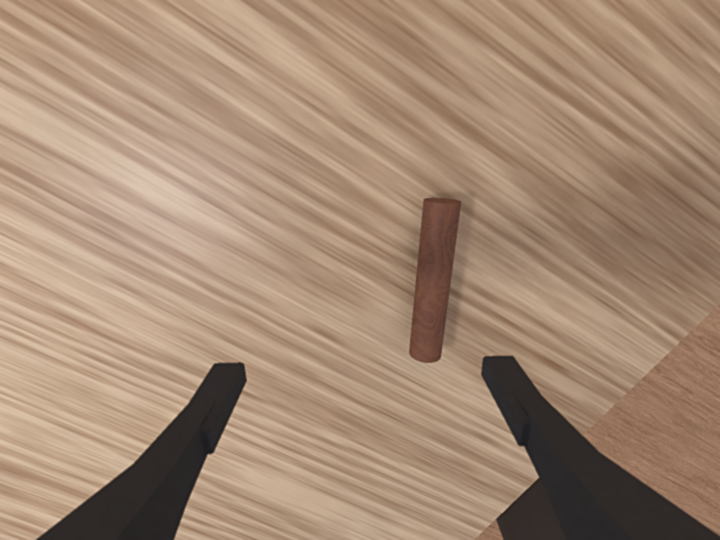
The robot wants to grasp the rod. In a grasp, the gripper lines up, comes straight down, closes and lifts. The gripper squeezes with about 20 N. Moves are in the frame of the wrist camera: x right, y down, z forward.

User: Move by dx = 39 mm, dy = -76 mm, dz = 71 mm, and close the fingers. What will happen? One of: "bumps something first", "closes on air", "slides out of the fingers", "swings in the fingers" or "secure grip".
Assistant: closes on air

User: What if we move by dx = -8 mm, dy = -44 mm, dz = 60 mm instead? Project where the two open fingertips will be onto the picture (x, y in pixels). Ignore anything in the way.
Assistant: (268, 249) and (424, 244)

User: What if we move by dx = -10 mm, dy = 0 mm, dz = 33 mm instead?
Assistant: (247, 349) and (430, 344)

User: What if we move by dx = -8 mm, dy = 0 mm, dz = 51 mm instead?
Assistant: (264, 341) and (428, 337)

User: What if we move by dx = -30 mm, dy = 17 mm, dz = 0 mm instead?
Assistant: (155, 422) and (390, 416)

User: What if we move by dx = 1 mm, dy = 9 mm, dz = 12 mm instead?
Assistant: (260, 386) and (473, 380)

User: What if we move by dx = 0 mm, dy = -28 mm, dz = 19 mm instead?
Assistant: (262, 284) and (464, 279)

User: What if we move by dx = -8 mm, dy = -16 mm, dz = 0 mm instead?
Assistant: (221, 323) and (456, 317)

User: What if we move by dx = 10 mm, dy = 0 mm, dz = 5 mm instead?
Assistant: (280, 368) and (506, 362)
